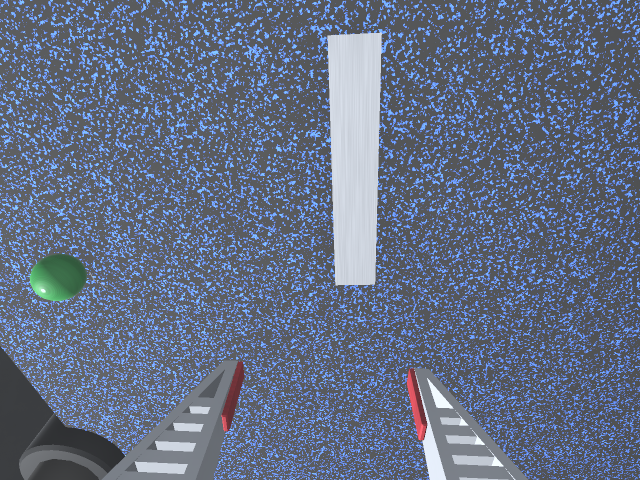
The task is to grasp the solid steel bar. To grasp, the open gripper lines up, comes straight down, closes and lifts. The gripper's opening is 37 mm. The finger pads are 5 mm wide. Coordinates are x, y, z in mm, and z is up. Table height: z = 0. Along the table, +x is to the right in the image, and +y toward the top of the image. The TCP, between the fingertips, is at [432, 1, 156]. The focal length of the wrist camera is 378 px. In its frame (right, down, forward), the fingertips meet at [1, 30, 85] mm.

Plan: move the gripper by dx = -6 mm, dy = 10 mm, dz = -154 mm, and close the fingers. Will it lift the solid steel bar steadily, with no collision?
No.

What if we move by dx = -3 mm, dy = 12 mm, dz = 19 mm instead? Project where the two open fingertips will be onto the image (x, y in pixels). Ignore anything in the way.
[199, 401] and [418, 411]
